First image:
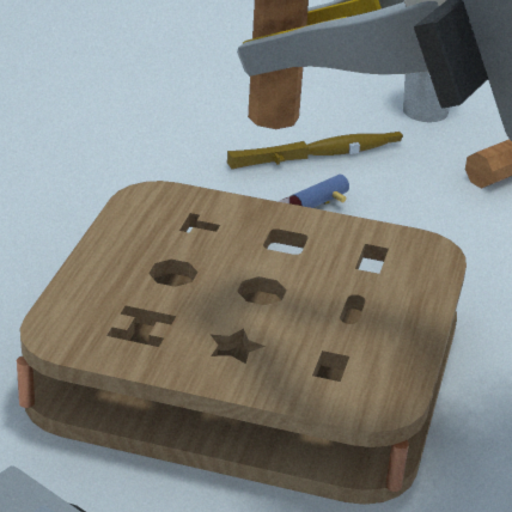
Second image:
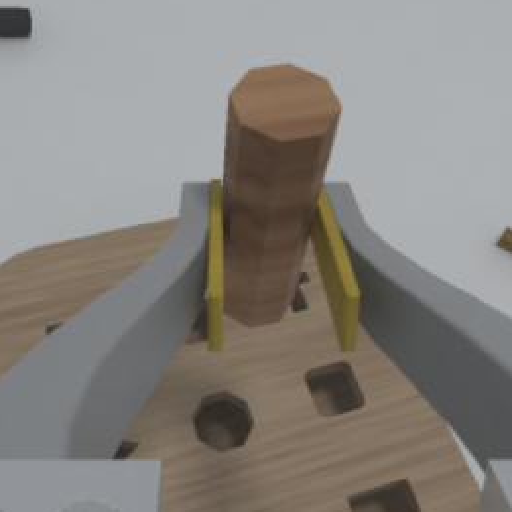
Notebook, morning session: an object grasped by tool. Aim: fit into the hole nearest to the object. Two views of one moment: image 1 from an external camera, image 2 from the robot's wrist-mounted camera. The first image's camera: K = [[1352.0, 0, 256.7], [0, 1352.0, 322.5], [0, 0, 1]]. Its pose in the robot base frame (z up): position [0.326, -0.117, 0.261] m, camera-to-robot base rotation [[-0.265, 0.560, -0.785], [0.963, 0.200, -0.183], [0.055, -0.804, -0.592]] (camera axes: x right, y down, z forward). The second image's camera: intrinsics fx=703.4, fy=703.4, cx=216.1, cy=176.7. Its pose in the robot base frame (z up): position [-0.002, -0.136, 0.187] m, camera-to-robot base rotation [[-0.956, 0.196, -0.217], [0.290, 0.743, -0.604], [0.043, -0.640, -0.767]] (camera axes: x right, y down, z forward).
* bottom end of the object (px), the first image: (273, 117)
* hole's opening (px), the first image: (261, 290)
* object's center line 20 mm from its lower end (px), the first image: (277, 57)
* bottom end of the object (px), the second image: (254, 291)
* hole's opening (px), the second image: (223, 420)
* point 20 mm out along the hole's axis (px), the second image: (227, 389)
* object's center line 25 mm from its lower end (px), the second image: (266, 215)
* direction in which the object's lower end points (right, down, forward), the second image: [-0.04, 0.64, 0.77]
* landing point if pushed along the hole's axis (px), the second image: (234, 413)
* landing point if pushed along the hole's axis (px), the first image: (261, 284)
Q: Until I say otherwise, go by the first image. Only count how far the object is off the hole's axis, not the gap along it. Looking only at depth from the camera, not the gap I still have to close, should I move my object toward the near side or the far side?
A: Toward the near side.
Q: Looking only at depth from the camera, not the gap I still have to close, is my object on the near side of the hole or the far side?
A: It's on the far side.
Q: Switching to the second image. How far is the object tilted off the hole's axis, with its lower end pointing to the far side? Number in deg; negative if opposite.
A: 0
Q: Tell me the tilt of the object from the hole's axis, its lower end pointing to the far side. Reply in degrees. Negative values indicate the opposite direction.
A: 0
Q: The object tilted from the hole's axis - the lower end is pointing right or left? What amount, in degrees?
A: 0°
